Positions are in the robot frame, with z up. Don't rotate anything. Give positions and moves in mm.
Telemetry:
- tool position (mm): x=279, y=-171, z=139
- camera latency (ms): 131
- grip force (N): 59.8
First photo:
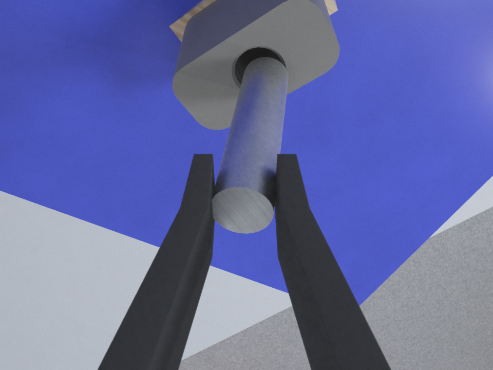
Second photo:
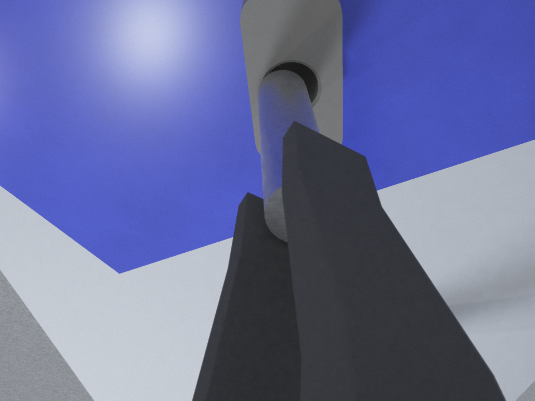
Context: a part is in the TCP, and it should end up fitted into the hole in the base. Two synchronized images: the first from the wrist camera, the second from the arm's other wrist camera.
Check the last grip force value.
59.8 N
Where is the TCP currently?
x=279, y=-171, z=139
